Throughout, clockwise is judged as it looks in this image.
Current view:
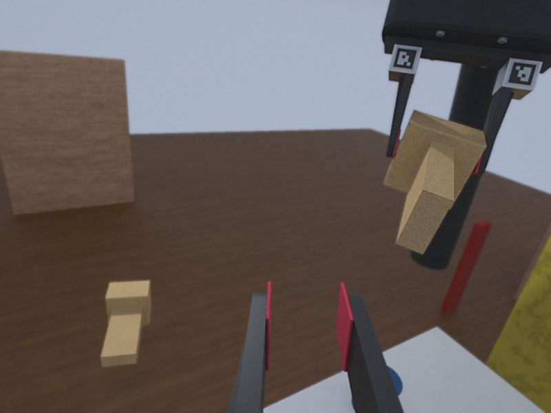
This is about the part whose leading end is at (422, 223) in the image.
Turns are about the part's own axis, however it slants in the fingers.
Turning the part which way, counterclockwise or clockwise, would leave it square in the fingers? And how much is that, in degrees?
counterclockwise, 8°

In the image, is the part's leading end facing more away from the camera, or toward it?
toward

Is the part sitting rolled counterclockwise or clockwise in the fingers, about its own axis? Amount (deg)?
clockwise, 8°
